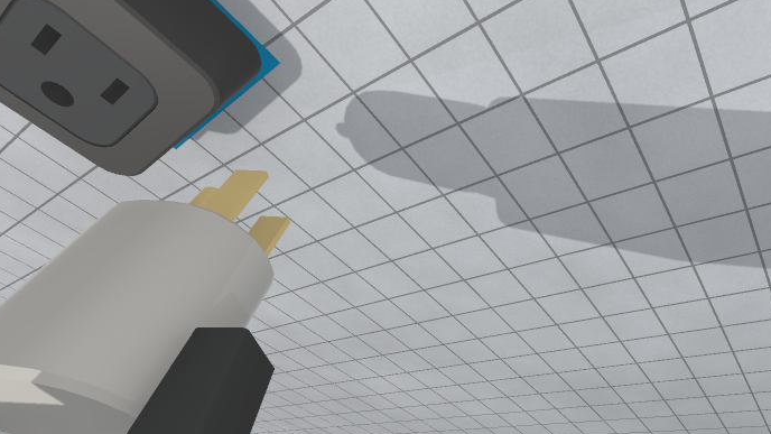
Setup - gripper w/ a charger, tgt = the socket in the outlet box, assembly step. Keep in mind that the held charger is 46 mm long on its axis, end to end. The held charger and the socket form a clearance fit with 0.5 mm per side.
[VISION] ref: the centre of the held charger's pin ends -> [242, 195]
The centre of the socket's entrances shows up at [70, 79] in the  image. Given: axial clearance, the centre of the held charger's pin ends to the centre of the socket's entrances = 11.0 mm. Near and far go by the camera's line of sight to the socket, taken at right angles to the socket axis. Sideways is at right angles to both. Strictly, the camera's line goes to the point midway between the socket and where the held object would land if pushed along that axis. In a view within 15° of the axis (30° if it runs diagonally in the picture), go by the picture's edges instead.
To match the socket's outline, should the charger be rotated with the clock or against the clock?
against
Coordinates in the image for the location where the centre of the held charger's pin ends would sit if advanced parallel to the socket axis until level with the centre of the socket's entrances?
[266, 164]
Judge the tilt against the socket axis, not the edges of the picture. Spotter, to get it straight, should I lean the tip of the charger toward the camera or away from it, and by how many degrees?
Away from the camera, 2°
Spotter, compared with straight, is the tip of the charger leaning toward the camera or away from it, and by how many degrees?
Toward the camera, 2°
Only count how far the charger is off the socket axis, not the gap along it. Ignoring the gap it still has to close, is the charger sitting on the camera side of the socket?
Yes
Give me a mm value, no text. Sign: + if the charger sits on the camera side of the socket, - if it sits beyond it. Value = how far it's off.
17
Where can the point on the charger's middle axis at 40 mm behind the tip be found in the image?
[91, 376]
